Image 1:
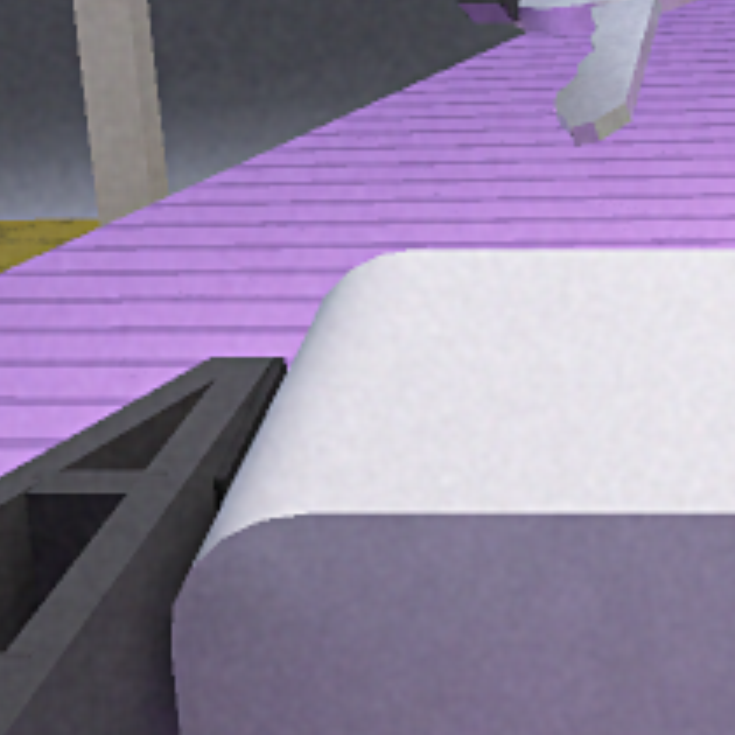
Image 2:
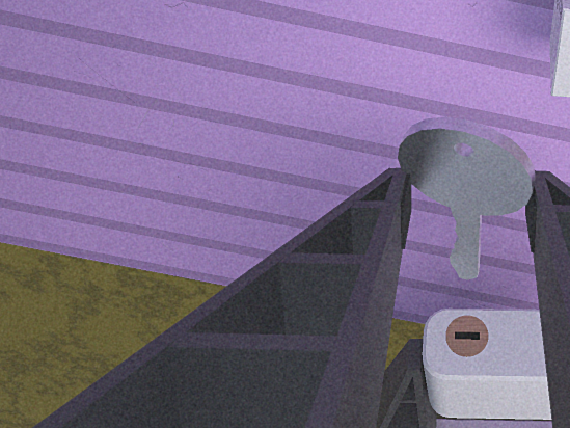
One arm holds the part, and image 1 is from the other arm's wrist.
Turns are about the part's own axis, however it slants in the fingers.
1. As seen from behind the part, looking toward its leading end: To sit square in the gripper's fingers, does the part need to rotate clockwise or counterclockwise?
Counterclockwise

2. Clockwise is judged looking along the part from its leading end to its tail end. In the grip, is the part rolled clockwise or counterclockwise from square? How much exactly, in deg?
Counterclockwise, 15.4°

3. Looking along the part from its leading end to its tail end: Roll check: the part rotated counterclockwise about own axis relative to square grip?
Yes

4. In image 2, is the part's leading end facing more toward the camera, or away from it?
Away
